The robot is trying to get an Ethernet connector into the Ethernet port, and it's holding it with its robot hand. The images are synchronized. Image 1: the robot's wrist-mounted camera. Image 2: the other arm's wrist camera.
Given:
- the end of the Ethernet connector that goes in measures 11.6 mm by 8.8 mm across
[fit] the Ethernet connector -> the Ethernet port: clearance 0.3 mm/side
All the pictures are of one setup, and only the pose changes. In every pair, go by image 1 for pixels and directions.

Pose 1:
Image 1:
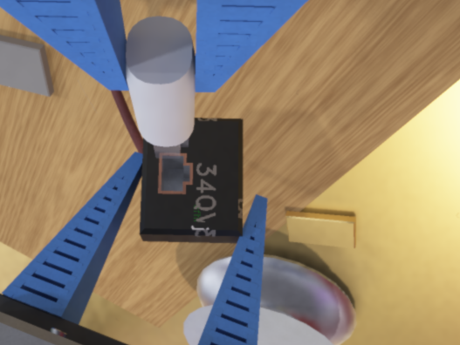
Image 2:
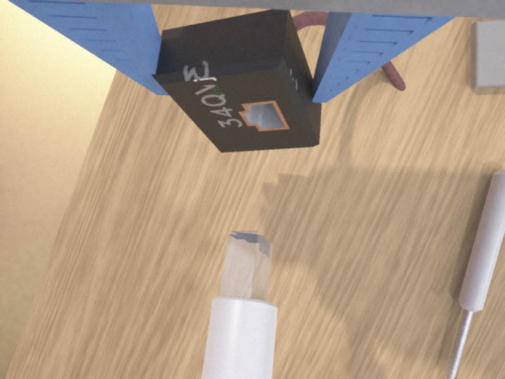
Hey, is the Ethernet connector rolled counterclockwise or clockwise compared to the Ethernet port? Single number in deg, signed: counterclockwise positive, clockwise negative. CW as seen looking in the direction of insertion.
0
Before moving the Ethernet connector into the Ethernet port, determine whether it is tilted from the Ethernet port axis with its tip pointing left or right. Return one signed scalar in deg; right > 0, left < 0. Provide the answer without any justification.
0
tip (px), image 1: [168, 138]
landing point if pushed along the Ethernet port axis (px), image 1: [172, 173]

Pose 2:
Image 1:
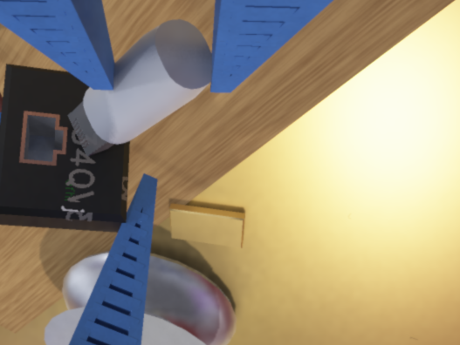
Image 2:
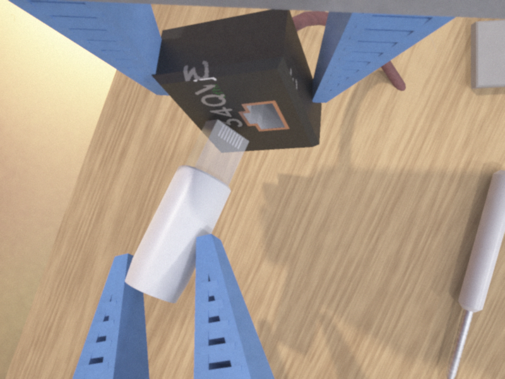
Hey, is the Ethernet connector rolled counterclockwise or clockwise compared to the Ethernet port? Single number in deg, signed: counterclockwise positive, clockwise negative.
31
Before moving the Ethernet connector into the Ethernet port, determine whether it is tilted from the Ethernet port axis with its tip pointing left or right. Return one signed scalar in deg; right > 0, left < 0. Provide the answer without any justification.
-19
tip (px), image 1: [87, 132]
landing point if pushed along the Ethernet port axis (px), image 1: [87, 135]

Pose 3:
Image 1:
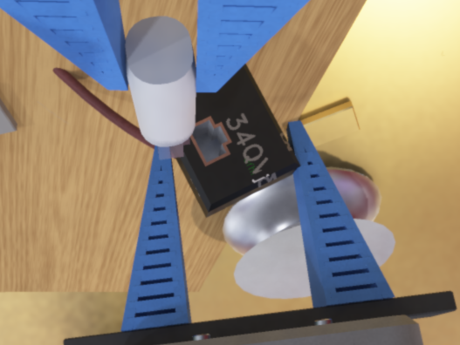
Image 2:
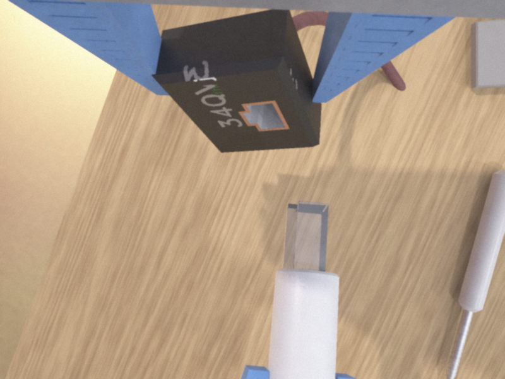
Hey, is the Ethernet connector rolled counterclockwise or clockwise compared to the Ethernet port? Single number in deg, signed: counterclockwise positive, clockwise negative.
-19
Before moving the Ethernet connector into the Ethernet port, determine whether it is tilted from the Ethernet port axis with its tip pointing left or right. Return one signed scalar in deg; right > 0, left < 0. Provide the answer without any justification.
1
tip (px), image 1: [168, 138]
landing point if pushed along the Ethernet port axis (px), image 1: [170, 160]

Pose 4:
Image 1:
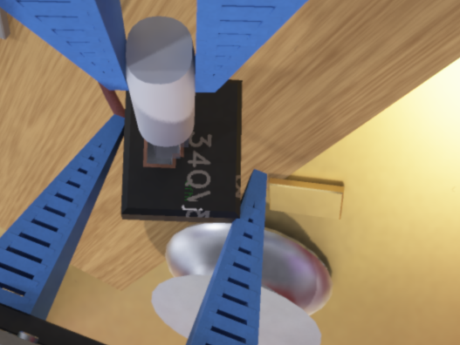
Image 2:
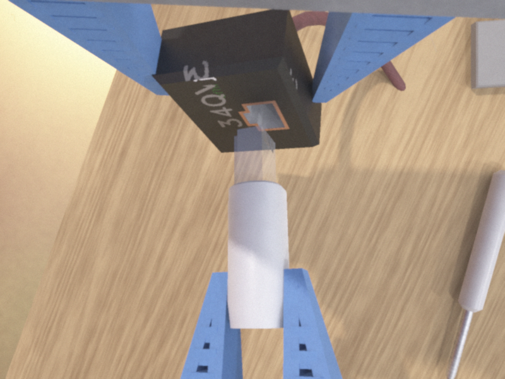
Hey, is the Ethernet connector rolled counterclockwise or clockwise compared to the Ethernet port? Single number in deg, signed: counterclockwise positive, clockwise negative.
0
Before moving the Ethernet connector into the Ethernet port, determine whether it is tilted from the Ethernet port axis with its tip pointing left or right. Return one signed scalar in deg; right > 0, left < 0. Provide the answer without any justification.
5
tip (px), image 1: [168, 138]
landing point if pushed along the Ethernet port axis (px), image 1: [167, 143]
